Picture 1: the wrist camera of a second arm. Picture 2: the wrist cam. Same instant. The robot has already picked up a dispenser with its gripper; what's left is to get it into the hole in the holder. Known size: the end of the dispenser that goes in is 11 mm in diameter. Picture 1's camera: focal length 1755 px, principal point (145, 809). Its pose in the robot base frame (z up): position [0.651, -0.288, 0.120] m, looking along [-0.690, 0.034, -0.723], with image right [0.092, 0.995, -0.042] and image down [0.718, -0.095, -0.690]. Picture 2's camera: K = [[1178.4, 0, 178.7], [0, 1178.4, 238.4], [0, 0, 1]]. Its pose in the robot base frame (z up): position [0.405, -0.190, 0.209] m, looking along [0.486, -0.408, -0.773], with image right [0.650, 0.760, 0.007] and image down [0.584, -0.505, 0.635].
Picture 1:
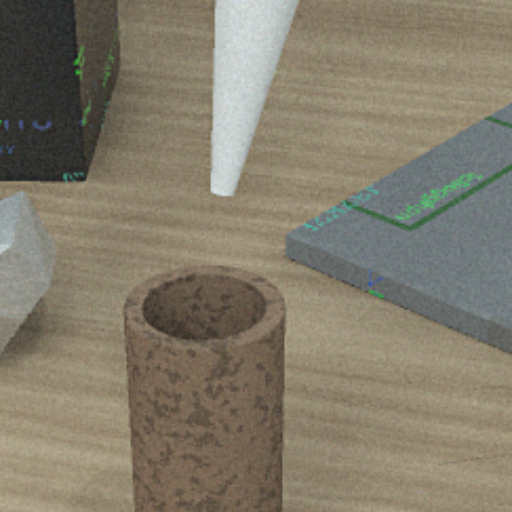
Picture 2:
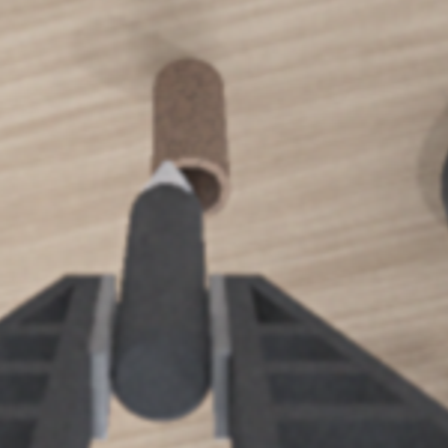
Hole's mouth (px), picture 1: (204, 306)
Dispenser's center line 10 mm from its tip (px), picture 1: (242, 79)
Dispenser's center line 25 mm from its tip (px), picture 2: (166, 209)
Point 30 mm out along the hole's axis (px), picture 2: (193, 300)
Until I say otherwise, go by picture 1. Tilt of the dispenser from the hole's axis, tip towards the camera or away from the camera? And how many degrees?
18 deg towards
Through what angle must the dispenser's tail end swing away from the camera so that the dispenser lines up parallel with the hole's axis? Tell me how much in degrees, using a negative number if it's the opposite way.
-18
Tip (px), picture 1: (222, 193)
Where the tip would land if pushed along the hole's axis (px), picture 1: (222, 250)
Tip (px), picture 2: (168, 167)
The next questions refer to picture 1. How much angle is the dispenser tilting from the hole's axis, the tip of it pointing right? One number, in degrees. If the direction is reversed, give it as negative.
-11
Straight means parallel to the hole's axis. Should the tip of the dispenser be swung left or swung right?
It should be swung right.
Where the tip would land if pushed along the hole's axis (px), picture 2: (168, 148)
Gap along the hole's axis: 6 mm
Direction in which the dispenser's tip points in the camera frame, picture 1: [-0.16, 0.86, 0.48]
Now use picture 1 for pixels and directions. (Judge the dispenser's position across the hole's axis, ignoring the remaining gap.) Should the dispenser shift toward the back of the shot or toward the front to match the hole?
Toward the front
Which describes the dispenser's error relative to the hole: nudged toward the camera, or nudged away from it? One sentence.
It's nudged away from the camera.
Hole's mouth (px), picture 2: (191, 190)
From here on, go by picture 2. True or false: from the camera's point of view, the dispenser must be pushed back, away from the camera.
True
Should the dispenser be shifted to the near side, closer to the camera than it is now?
No
